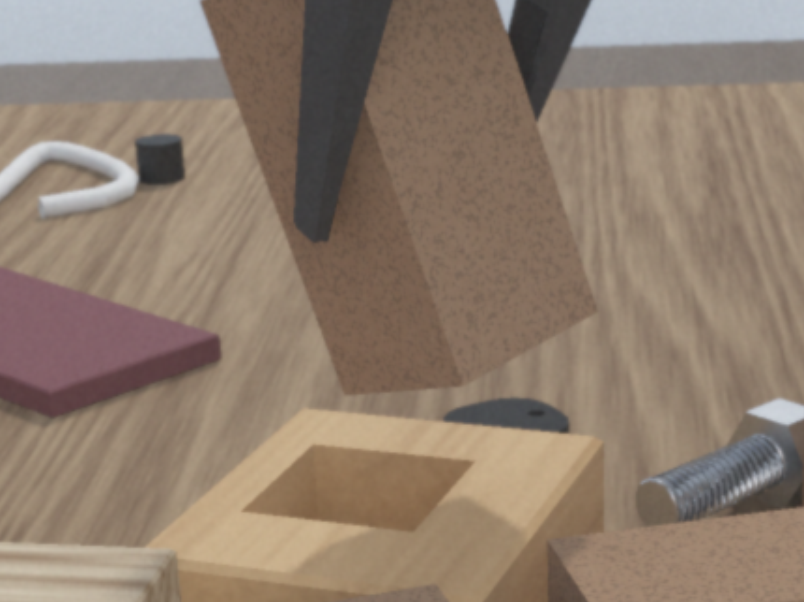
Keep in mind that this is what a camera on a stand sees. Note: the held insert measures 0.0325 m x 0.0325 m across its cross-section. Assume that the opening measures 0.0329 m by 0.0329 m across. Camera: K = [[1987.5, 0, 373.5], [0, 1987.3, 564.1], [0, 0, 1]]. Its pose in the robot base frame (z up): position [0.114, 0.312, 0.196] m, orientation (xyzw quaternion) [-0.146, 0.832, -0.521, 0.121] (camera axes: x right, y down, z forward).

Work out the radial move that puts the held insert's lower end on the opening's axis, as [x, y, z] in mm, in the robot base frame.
[21.8, -0.1, 0.0]

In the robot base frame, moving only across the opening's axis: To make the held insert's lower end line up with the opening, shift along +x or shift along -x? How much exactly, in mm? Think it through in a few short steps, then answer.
Move right ≈ -20.3 mm, along [-0.93, -0.37, 0.00]
Move to the far side ≈ 8.1 mm, along [0.37, -0.93, 0.00]
x: -20.3 × -0.93 + 8.1 × 0.37 = 21.9 mm
Answer: +x, 21.9 mm

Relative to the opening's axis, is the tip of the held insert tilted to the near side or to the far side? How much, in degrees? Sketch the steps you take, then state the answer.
If it were straight, the held insert would be seen about 71° from end-on
It's seen about 79° from end-on
Its upper end leans 79 - 71 = 8° to the far side, so its tip points to the near side
Answer: Near side, 8 deg

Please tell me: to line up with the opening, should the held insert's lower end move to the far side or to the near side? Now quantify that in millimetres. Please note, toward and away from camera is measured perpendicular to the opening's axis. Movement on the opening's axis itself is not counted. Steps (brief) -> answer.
Tip at (469, 354), opening at (360, 485)
Gap along the axis ≈ 27.0 mm
Pushed straight in, it lands at (474, 498)
Its miss has a component of 17.8 px to the near side
Scale that way ≈ 2.21 px/mm
Offset = 17.8 / 2.21 = 8.1 mm
Answer: Far side, 8.1 mm

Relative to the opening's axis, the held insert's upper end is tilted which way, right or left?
Left

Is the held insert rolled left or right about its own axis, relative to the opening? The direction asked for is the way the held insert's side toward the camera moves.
Left

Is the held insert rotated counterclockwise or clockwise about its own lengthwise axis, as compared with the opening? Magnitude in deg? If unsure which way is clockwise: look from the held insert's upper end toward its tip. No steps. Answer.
Clockwise, 27 deg
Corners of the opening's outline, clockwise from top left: (240, 511), (313, 444), (475, 461), (413, 532)
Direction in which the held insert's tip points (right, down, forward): [0.34, 0.90, 0.28]
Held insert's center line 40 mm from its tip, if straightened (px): (462, 121)
